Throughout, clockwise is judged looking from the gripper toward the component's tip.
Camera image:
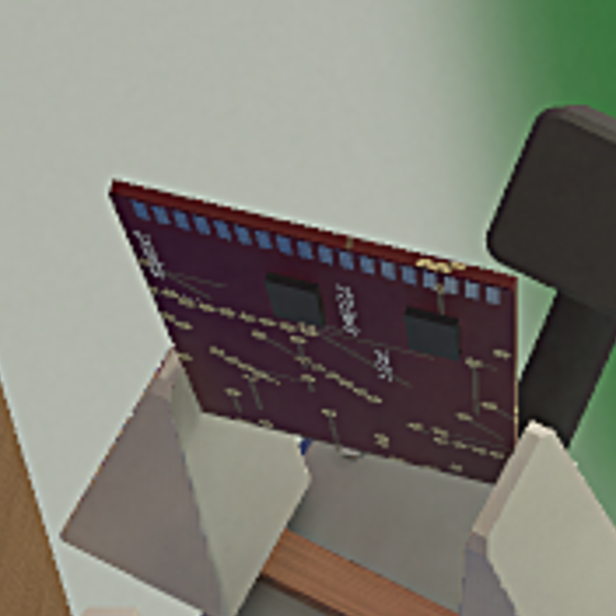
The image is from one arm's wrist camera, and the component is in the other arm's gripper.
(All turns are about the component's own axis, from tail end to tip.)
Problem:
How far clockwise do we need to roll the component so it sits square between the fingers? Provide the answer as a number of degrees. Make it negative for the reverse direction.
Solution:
-12
